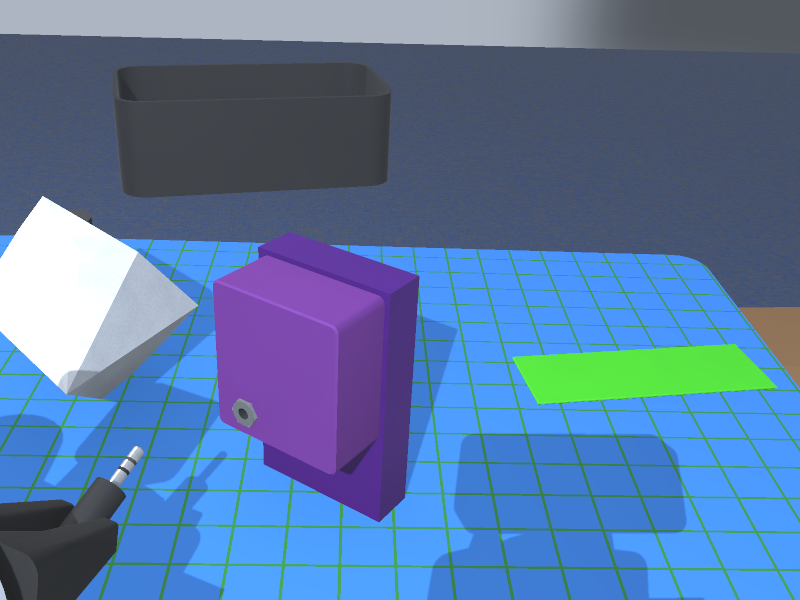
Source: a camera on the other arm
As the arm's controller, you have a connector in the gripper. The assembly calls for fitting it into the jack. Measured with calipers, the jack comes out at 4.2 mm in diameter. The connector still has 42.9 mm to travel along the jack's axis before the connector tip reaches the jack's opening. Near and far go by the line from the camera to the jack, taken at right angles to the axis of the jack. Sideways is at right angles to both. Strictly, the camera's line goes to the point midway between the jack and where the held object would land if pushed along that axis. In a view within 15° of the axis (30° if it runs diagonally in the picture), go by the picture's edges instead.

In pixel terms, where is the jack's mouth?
x=243, y=413

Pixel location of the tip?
x=140, y=448

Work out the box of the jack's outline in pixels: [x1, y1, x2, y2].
[238, 408, 248, 419]

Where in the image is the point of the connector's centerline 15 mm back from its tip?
x=108, y=490

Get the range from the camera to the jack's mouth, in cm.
31.1 cm

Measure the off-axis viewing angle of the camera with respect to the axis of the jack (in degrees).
54°

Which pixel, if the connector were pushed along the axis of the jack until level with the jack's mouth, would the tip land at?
x=241, y=385

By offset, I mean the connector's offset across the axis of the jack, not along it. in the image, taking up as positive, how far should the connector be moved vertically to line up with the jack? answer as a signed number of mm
-8 mm

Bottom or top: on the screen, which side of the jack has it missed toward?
top

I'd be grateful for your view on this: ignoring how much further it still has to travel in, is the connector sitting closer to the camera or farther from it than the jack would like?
closer

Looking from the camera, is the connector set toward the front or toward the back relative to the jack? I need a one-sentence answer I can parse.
It is set toward the front.

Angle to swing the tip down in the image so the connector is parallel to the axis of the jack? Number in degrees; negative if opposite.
+21

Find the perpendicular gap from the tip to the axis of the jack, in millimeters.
11 mm
